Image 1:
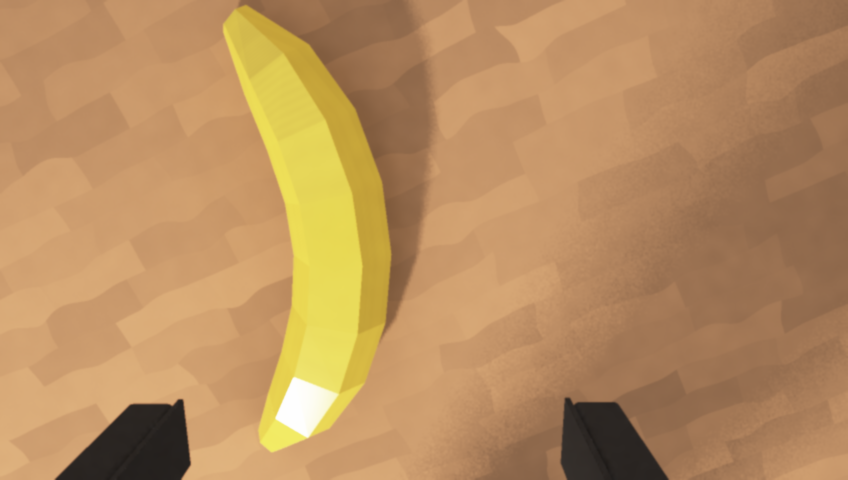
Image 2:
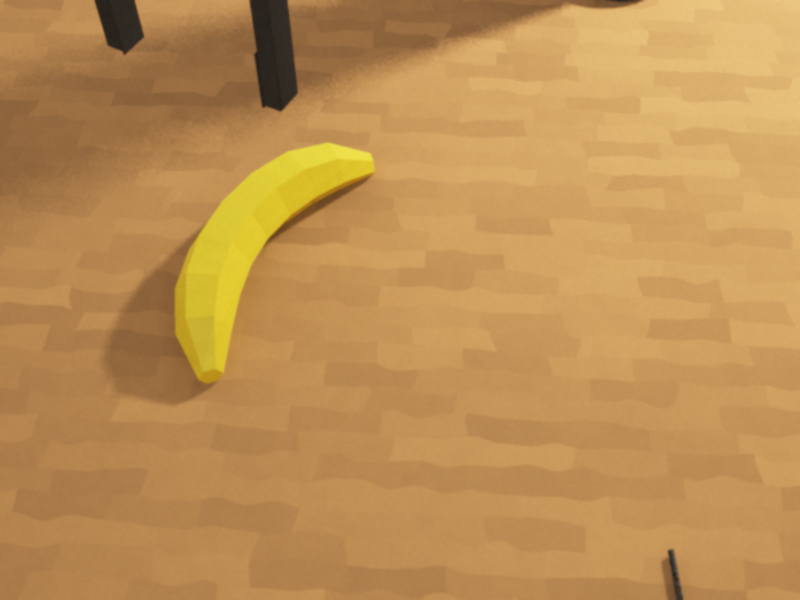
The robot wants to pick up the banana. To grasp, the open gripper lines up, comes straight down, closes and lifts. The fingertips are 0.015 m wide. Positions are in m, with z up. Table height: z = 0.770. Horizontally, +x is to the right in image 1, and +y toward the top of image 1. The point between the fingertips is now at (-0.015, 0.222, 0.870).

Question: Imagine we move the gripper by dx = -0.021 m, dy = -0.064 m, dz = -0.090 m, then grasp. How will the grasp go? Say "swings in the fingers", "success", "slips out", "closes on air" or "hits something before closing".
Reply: slips out
